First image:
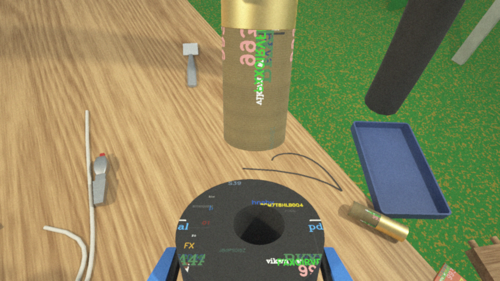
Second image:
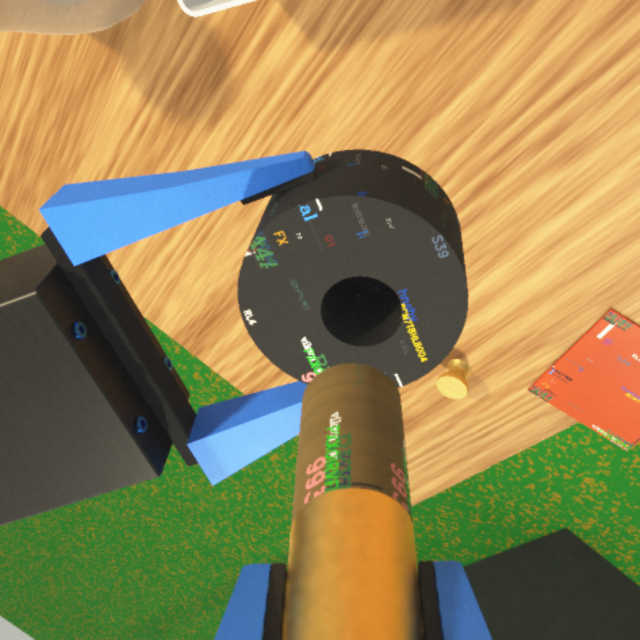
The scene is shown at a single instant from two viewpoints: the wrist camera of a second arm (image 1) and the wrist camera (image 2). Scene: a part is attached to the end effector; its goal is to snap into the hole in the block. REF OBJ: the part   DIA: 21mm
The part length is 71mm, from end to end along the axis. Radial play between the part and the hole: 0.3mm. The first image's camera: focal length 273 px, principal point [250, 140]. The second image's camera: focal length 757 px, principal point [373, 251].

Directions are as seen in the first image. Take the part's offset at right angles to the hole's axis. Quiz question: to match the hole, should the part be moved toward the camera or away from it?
Toward it
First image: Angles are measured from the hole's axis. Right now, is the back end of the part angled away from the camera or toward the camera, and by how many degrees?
Away from the camera, 4 degrees
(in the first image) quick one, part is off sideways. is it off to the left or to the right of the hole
to the left
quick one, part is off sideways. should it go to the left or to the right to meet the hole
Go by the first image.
to the right
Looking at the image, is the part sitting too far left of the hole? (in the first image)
Yes
